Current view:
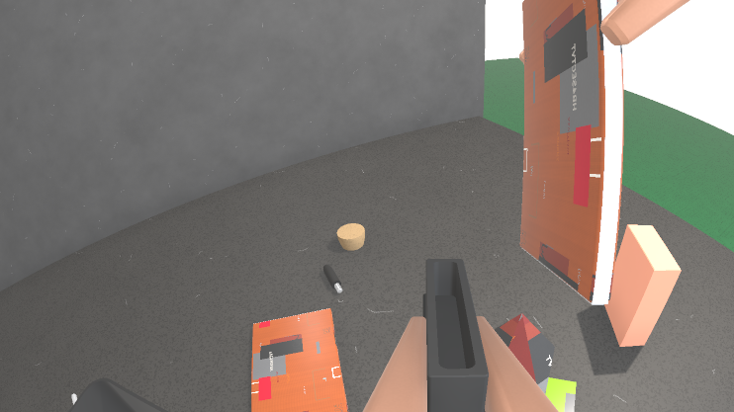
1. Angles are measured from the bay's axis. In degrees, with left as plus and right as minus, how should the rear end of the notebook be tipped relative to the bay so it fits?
-2°

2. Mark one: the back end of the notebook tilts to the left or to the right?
left

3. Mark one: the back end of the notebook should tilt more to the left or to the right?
right

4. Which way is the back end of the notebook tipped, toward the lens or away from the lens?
Away from the lens

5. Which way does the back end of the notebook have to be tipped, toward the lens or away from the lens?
Toward the lens

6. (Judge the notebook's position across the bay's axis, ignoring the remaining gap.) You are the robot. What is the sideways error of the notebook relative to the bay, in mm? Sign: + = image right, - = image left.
+38 mm

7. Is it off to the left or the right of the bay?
right

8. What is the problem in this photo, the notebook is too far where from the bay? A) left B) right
B
